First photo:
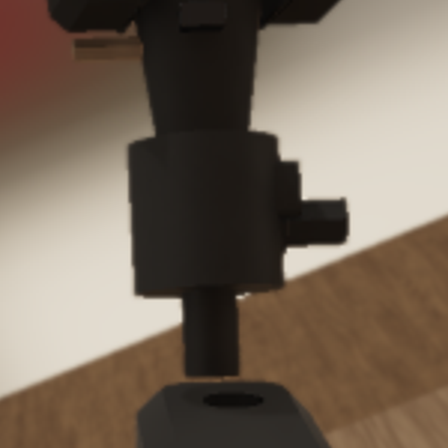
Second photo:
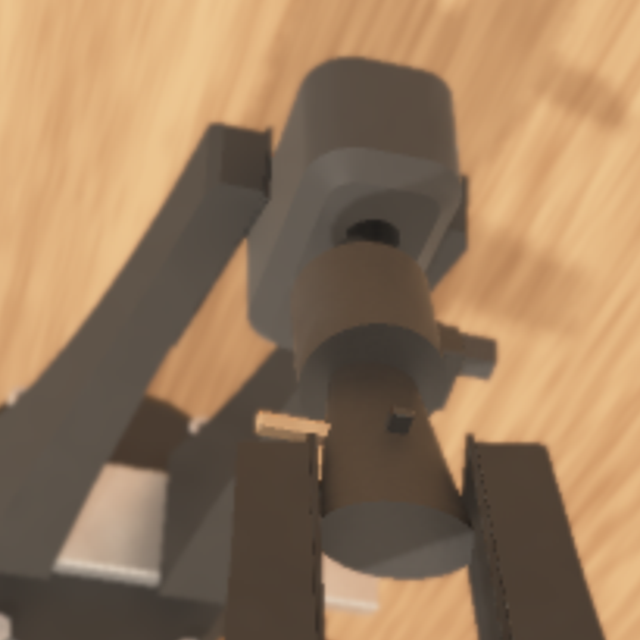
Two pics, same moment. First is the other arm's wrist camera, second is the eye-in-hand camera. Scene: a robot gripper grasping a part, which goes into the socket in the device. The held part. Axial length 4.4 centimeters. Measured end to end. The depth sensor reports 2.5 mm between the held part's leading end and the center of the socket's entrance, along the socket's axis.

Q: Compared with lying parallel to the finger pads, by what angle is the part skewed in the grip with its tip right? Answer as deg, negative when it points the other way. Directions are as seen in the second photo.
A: -3
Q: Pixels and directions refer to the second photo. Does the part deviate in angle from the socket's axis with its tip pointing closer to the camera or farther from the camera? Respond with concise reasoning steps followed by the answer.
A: If it were straight, the part would be seen about 49° from end-on
It's seen about 34° from end-on
Its tail end leans 49 - 34 = 15° closer to the camera, so its tip points farther from the camera
Answer: Farther
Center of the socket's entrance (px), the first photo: (232, 400)
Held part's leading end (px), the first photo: (212, 376)
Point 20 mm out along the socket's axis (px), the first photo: (235, 189)
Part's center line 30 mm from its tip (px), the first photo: (199, 56)
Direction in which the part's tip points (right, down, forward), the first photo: [0.05, 0.99, 0.10]
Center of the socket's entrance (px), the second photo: (371, 239)
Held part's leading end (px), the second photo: (353, 257)
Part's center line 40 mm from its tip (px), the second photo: (392, 509)
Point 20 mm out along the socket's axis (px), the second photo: (380, 389)
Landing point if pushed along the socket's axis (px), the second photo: (352, 239)
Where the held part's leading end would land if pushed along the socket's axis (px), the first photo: (212, 402)
